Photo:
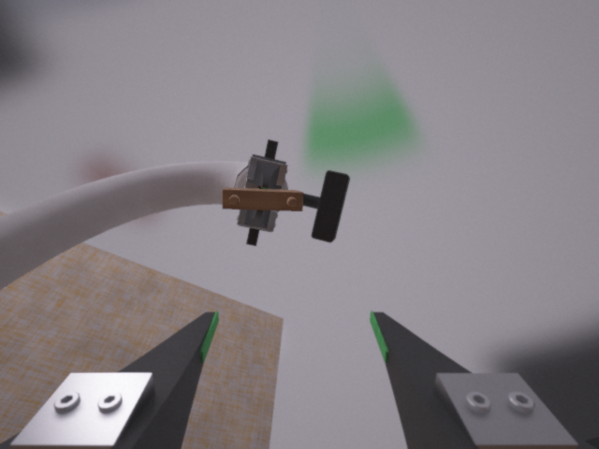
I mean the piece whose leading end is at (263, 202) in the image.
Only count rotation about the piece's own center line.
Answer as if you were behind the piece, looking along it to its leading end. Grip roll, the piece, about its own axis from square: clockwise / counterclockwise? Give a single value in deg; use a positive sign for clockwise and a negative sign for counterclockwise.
+10

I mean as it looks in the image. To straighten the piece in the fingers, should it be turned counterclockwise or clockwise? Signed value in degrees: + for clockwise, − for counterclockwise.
+10

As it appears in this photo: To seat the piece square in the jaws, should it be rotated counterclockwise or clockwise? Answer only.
Clockwise
